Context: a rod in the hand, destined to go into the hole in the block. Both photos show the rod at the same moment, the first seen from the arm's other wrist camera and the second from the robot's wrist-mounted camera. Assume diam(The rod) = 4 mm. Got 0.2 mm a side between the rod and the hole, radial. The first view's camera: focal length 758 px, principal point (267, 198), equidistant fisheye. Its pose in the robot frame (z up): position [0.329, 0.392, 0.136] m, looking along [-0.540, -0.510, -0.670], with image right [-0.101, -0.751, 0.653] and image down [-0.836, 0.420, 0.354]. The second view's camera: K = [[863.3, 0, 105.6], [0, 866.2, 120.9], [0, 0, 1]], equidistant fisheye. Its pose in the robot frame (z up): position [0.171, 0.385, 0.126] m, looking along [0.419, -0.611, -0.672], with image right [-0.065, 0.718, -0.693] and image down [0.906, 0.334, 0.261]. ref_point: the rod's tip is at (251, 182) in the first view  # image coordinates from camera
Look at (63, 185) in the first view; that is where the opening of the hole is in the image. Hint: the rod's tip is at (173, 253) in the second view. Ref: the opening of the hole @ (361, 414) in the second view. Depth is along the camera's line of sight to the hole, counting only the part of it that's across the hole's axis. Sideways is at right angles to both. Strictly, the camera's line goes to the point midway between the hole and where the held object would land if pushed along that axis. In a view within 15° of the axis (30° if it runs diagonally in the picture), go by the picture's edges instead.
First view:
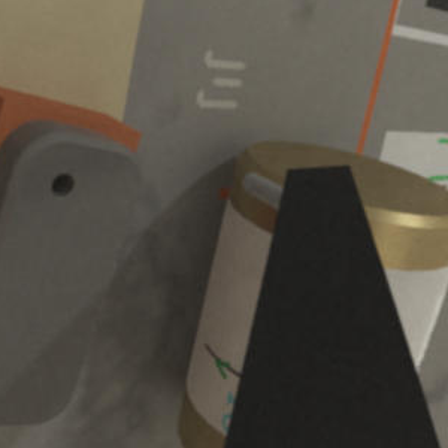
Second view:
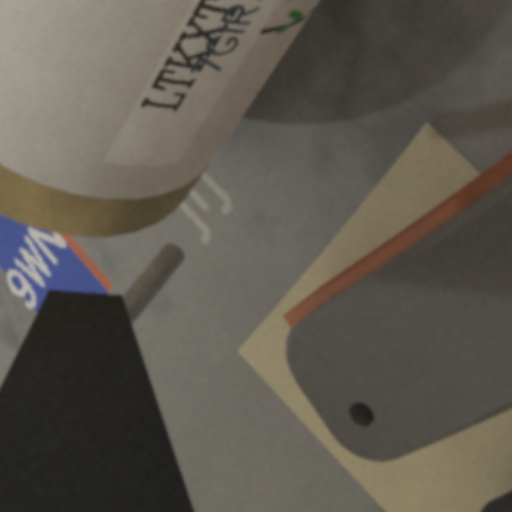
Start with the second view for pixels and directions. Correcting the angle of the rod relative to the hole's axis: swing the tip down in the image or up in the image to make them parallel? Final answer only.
Down
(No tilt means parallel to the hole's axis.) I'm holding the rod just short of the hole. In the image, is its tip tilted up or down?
Up
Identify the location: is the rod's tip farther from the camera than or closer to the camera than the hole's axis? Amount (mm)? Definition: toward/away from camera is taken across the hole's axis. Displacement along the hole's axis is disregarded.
Farther, 6 mm
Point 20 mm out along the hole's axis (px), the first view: (120, 229)
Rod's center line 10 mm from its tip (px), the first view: (274, 195)
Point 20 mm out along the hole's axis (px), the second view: (292, 483)
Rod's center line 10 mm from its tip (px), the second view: (143, 290)
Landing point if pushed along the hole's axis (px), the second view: (193, 241)
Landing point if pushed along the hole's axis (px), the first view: (235, 173)
